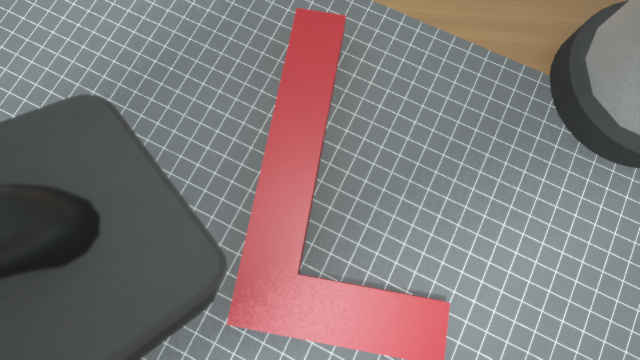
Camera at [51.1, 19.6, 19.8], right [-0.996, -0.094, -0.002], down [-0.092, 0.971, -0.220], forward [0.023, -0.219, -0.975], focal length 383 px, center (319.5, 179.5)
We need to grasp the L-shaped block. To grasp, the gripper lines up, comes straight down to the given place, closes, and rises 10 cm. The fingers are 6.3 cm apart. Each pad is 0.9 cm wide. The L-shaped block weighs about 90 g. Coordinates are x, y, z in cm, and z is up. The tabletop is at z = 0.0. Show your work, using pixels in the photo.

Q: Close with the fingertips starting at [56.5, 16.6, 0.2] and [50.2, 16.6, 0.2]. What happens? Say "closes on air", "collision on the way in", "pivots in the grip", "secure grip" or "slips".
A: Open fingertips: [223, 197] and [344, 208]
Their height above the table: 0.2 cm
Way in: clear.
The fingers overlap it by 1.3 cm from their tips.
Width at the pads: 2.7 cm
Once gripped, the pads press on it about 5° from head-on.
Weight: about 90 g
Center of mass: [313, 204], 1.5 cm horizontally from the middle of where it's gripped
The pads can hold that.
Answer: secure grip
